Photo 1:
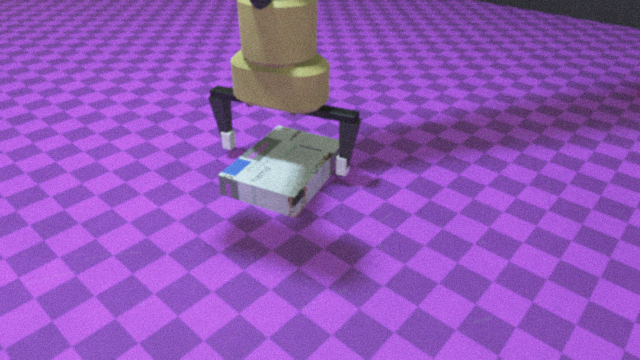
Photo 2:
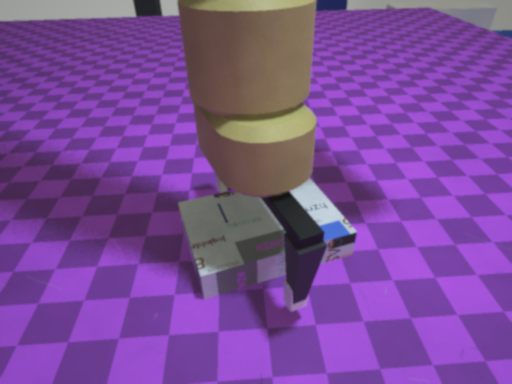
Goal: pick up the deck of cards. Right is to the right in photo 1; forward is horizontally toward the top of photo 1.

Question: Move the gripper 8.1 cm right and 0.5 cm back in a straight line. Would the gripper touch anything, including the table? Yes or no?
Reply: Yes
